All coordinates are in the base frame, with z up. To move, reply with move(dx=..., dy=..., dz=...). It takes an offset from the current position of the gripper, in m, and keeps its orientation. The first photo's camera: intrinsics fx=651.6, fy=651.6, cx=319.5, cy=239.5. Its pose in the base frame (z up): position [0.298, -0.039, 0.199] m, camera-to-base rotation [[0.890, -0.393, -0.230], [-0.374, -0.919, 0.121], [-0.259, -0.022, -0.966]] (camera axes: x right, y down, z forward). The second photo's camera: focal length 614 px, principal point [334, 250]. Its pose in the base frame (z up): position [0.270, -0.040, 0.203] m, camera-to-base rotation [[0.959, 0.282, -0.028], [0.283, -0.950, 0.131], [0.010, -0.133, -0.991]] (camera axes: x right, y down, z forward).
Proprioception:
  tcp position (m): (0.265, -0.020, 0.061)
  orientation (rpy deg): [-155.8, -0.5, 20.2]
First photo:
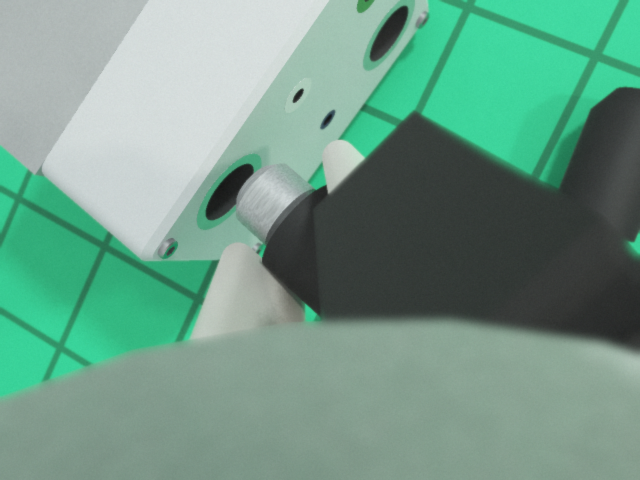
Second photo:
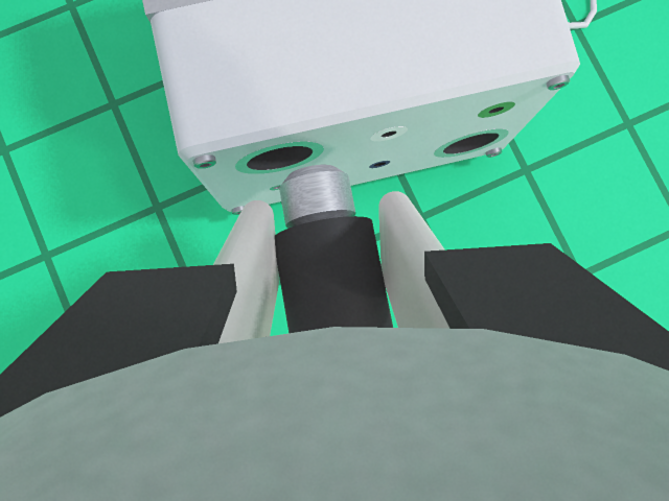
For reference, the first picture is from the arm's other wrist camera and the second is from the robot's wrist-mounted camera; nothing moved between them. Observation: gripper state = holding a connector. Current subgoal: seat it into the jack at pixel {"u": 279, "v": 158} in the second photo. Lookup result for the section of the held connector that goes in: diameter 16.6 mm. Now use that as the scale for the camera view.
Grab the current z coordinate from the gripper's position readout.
0.061
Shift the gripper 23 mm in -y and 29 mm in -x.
move(dx=-0.029, dy=-0.023, dz=0.000)
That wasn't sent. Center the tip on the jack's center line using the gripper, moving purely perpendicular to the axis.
move(dx=-0.006, dy=-0.003, dz=-0.012)
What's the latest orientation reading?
[-155.8, -0.5, 20.2]
